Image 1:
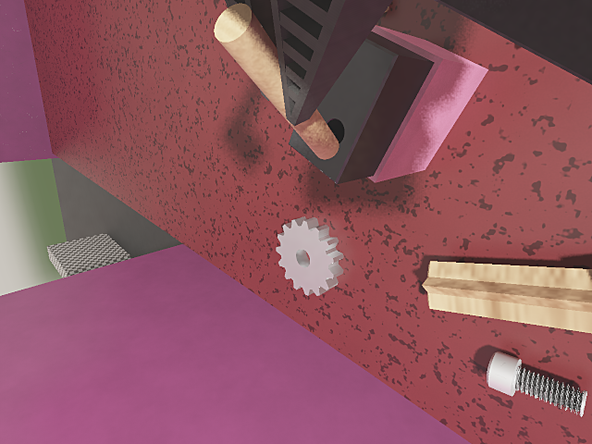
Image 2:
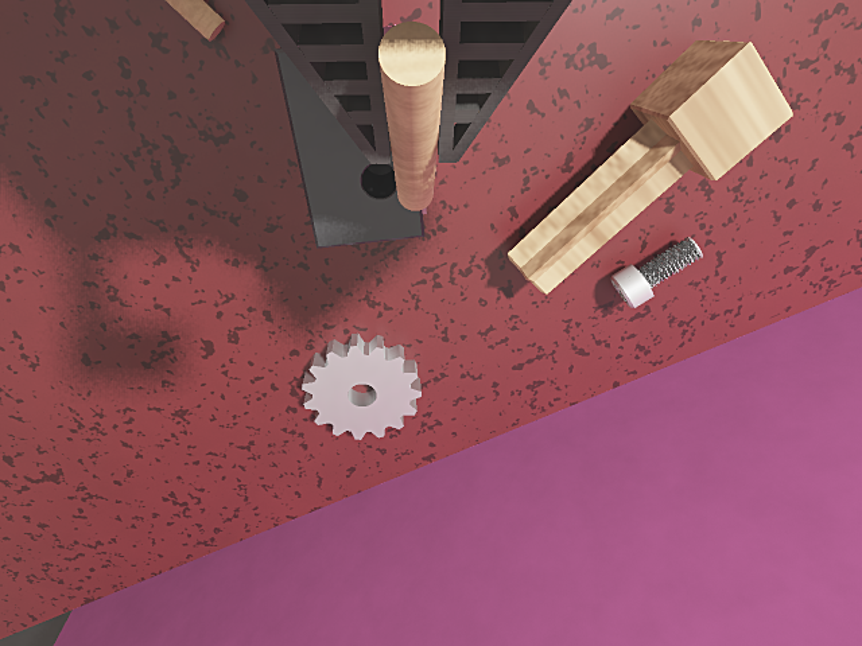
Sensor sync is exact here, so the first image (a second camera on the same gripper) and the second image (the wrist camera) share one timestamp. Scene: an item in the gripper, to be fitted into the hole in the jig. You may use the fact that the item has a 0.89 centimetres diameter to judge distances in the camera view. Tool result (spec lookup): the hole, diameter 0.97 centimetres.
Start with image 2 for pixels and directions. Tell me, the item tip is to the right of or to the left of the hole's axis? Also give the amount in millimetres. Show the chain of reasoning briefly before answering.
Tip at (415, 193), hole at (379, 181)
Gap along the axis ≈ 13.7 mm
Pushed straight in, it lands at (412, 178)
Its miss has a component of 33.3 px right
Scale that way ≈ 3.7 px/mm
Offset = 33.3 / 3.7 = 9.0 mm
Answer: Right, 9.0 mm

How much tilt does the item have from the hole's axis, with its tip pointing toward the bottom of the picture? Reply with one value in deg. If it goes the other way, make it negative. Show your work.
Tip at (415, 193)
50 mm back along its center line: (412, 88)
If it were straight, that would be at (431, 280)
The difference has a component of 176.4 px toward the top of the picture
At about 6.34 px/mm, that's 176.4 / 6.34 = 27.8 mm
Its tail end leans asin(27.8 / 50) = 34° that way, so its tip points toward the bottom of the picture
Answer: 34

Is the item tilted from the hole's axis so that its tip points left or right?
Right
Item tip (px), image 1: (326, 147)
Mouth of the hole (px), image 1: (333, 132)
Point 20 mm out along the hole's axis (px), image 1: (298, 134)
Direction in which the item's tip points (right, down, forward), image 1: [0.40, 0.24, 0.89]
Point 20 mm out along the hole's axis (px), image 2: (378, 203)
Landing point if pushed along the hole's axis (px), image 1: (350, 144)
